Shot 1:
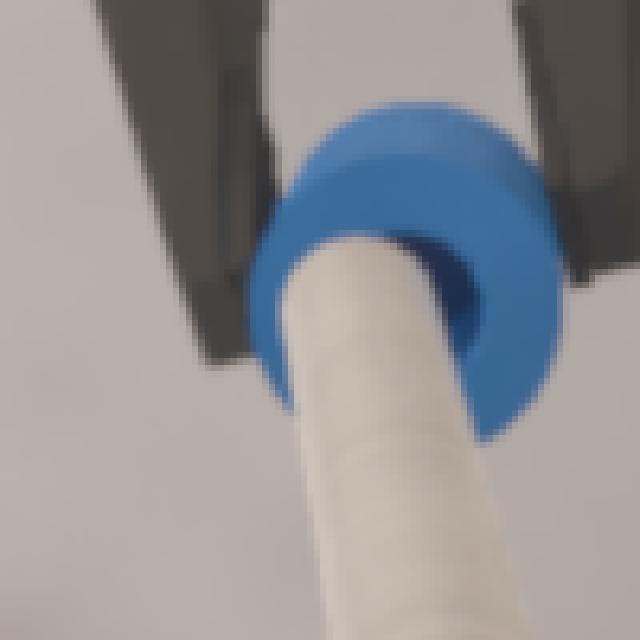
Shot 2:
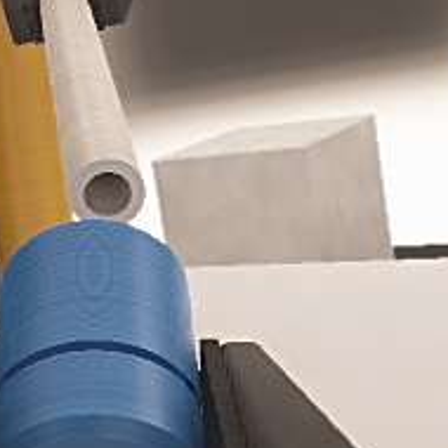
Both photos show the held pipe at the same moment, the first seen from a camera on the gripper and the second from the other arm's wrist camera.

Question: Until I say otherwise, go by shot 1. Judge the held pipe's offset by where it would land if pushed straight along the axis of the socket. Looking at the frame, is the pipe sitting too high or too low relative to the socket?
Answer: Too high
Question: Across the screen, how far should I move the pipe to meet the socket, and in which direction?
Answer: 3.1 mm to the right
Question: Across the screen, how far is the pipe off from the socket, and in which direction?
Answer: 3.1 mm to the left
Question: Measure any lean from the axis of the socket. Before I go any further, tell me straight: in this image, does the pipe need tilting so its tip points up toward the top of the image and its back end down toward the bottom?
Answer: No
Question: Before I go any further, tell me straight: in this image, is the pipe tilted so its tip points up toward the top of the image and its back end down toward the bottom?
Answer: Yes
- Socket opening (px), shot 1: [406, 310]
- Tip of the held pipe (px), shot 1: [358, 310]
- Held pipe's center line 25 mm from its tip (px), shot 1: [383, 425]
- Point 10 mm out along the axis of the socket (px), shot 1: [401, 333]
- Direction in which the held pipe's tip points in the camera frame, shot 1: [-0.12, -0.37, 0.92]
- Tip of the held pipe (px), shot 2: [107, 194]
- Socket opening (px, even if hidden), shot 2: [94, 297]
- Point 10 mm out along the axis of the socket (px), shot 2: [94, 254]
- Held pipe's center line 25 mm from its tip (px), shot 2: [94, 135]
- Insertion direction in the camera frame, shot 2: [0.00, 0.57, -0.82]
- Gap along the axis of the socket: 1.94 cm
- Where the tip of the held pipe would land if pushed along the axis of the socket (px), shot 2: [109, 272]
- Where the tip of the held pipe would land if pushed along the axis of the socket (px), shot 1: [369, 266]
